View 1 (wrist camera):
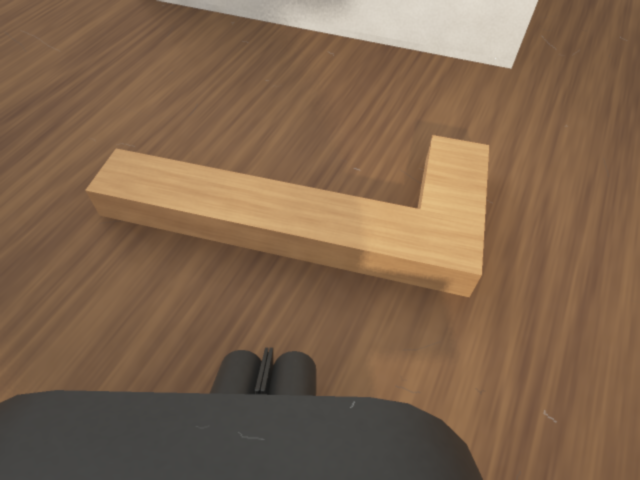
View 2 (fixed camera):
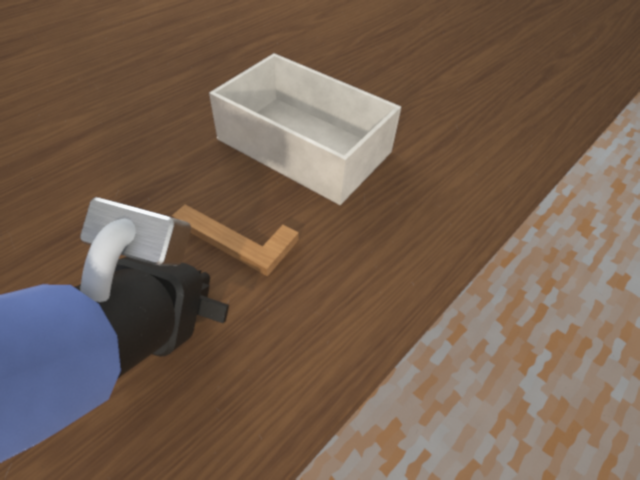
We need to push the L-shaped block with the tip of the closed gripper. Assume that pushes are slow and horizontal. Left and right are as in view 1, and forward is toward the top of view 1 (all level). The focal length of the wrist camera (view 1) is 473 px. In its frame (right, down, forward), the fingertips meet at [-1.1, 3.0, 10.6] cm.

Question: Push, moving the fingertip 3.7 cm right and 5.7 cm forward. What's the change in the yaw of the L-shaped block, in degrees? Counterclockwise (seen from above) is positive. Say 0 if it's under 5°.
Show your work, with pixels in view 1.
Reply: The push goes from [269, 375] to [405, 188].
In view 1, it goes mostly up.
The center of mass is at [322, 211].
The push's line passes right of the center of mass.
Pushing up, right of the center of mass, turns it counterclockwise.
Answer: 27

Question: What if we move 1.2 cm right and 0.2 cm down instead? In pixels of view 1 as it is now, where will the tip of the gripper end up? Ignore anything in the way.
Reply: [322, 379]

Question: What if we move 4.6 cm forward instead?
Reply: [279, 215]
